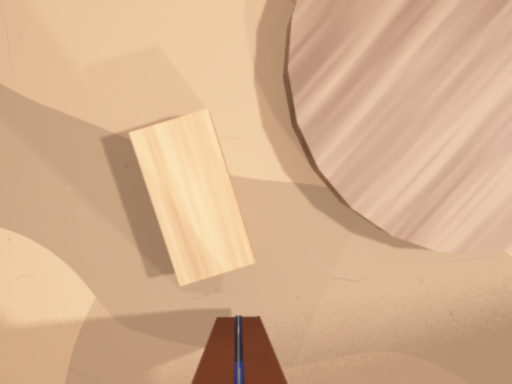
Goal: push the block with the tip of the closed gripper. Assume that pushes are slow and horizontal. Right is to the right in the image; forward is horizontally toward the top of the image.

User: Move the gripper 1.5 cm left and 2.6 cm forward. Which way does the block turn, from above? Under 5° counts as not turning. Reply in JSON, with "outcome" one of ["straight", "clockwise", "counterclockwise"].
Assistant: {"outcome": "clockwise"}

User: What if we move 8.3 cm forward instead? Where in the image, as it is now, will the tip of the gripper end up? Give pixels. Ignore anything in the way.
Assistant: [237, 84]
